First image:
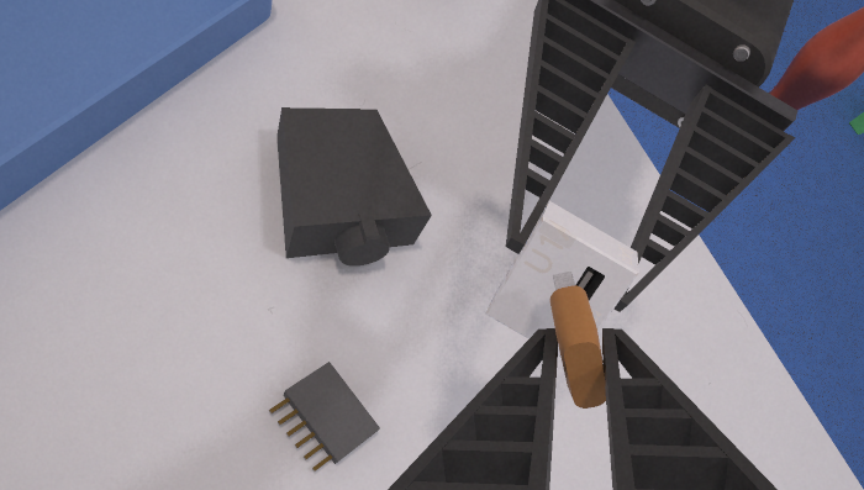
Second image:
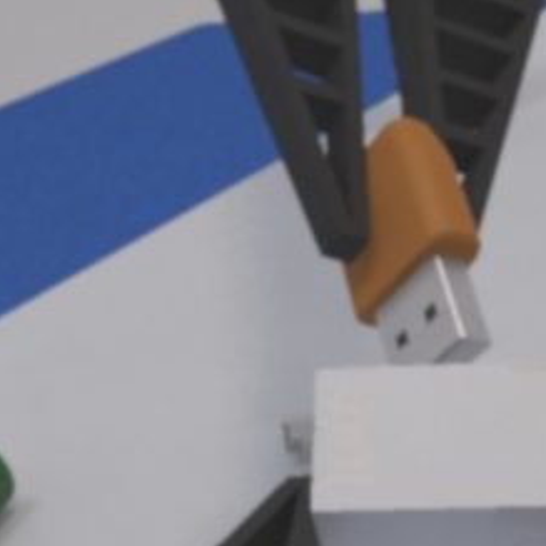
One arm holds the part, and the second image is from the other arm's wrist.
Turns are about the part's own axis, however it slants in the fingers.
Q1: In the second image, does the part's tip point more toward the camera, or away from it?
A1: toward

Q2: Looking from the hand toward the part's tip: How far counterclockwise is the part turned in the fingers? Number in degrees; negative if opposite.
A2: 9

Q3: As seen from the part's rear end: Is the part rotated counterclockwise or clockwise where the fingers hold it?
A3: counterclockwise

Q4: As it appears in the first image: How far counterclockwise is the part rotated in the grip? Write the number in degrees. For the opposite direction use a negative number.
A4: 9

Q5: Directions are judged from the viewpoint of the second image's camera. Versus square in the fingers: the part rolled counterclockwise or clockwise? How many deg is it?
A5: 9° clockwise
